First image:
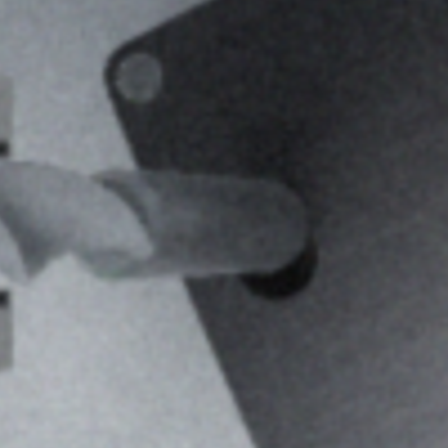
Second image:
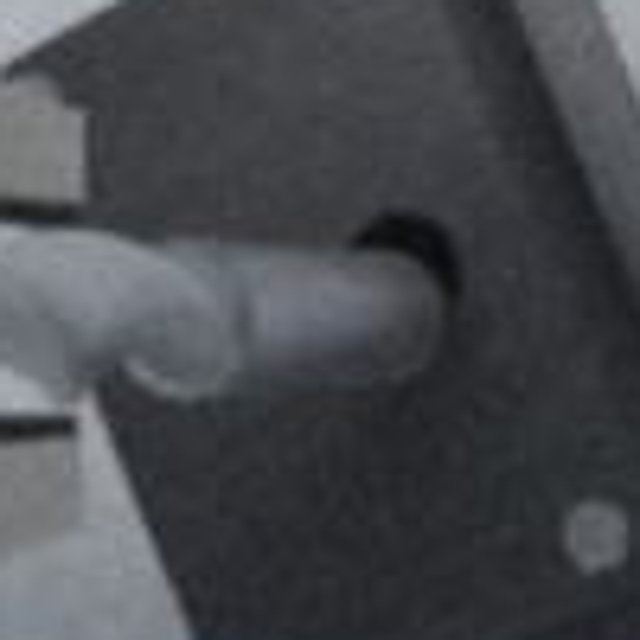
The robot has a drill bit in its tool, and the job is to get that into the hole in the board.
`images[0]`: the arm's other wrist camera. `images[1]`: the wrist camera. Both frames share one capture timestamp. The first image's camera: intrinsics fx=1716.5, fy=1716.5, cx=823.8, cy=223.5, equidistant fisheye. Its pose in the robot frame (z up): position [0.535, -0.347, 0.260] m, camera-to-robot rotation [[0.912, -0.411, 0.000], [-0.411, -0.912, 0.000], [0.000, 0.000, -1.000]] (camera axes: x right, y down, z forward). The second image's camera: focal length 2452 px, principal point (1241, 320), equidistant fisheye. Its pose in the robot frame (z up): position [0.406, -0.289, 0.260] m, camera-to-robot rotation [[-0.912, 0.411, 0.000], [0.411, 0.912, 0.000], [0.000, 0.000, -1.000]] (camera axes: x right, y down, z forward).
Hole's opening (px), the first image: (275, 256)
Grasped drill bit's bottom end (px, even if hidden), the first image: (269, 225)
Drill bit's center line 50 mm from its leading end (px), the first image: (93, 224)
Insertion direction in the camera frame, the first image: [0.00, 0.00, 1.00]
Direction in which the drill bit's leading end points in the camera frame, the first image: [0.02, 0.00, 1.00]
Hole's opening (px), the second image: (401, 274)
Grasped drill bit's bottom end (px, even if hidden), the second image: (390, 317)
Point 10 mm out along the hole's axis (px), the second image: (361, 272)
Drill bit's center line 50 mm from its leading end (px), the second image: (158, 318)
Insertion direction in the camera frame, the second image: [0.00, 0.00, 1.00]
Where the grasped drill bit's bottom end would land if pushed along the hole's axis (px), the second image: (400, 317)
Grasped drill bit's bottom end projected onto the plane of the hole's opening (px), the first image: (276, 225)
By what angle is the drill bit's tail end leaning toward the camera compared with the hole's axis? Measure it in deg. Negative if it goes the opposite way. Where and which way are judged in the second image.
1
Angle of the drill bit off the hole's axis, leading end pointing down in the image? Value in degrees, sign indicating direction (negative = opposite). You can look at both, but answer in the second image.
0
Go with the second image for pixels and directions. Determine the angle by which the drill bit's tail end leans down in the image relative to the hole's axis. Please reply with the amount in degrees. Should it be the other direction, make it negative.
0
